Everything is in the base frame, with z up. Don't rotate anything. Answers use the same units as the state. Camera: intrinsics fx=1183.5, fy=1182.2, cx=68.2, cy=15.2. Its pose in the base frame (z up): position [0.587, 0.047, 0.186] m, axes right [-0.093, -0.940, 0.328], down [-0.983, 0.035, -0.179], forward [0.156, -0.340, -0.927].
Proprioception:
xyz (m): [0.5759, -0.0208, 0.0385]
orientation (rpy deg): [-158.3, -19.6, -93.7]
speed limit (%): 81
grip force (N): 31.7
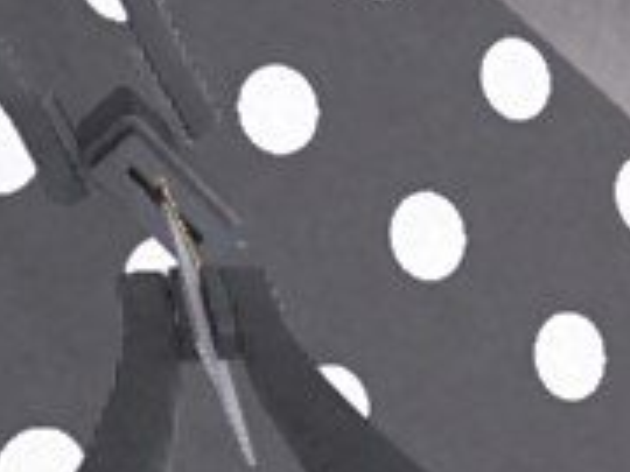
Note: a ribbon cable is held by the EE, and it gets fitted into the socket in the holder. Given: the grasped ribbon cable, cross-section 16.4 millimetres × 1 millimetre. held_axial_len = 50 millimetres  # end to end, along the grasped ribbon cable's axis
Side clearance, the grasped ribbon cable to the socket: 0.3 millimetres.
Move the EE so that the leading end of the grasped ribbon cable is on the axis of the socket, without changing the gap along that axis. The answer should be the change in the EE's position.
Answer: [-0.0017, 0.0007, -0.0010]

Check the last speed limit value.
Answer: 81%
